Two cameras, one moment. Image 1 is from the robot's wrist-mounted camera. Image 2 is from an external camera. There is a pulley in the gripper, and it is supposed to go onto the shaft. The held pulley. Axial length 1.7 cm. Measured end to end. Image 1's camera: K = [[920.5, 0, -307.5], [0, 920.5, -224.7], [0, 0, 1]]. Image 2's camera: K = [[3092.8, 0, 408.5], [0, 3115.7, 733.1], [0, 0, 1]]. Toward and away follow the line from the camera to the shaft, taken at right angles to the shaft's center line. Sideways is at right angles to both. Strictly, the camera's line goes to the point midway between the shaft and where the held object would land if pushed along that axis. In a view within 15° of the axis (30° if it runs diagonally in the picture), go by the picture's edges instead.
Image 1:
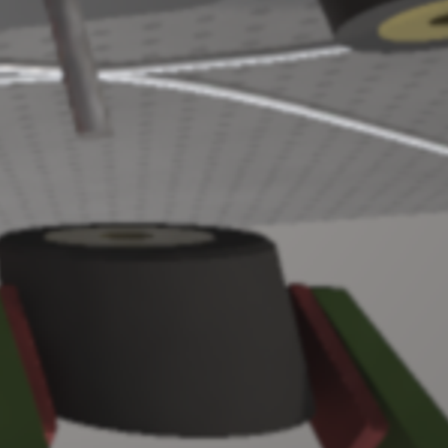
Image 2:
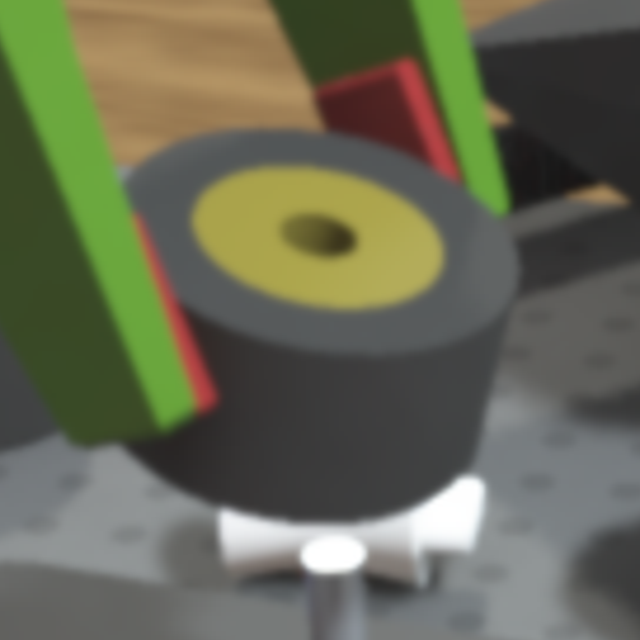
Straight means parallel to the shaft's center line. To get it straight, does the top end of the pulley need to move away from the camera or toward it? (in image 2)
Away

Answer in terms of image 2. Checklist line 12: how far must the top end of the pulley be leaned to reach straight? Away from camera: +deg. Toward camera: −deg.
8°

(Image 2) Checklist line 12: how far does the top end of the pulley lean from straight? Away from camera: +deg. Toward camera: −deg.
-8°

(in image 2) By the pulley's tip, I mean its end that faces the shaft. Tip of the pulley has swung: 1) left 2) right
1

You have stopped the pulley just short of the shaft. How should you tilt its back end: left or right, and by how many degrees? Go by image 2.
Left, 12°

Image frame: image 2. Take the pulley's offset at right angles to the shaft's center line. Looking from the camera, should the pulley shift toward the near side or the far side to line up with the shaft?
Near side

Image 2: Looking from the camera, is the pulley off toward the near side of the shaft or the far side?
Far side

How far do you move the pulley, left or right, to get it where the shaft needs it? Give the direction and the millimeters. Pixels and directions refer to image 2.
3 mm right
